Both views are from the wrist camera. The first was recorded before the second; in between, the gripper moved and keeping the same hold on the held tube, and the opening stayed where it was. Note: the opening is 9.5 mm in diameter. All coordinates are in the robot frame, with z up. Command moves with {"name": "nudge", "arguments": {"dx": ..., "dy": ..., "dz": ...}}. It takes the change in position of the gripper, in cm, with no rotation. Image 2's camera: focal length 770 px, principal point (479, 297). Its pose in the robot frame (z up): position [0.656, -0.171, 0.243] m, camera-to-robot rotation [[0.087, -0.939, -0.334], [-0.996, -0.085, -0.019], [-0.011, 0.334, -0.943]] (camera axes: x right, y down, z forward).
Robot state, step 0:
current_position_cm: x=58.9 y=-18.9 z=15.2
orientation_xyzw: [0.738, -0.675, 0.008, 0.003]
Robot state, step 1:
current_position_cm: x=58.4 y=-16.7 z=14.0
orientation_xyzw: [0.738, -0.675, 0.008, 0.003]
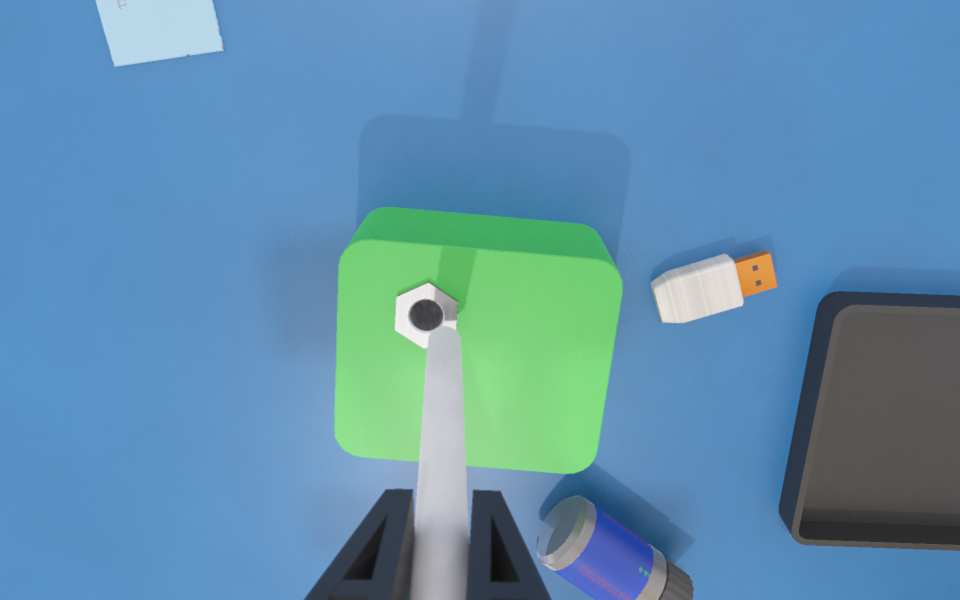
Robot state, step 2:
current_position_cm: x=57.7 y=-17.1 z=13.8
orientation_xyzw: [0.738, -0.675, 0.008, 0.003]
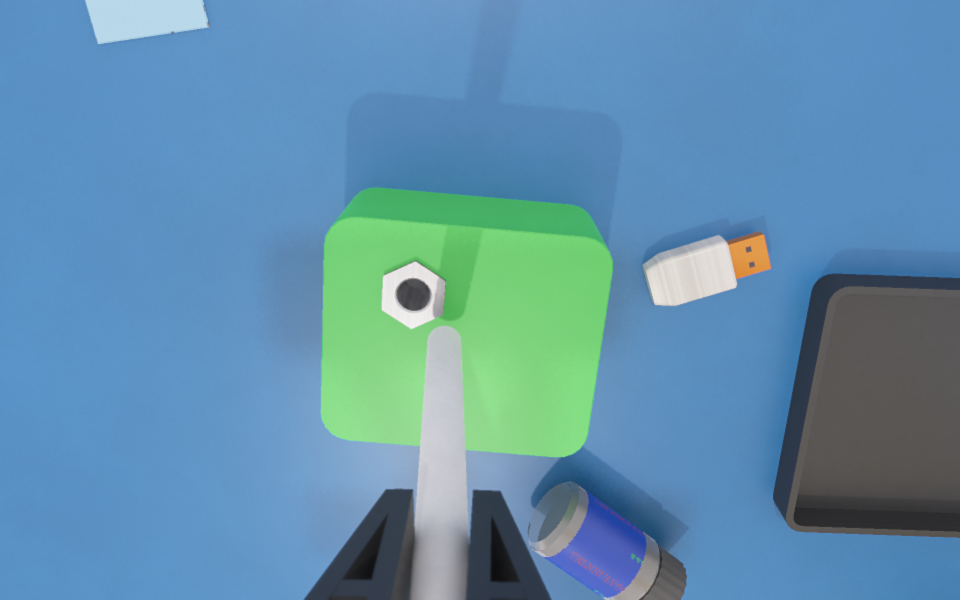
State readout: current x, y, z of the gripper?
x=57.7 y=-17.1 z=13.8

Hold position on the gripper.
{"name": "nudge", "arguments": {"dx": 0.0, "dy": 0.0, "dz": 0.0}}
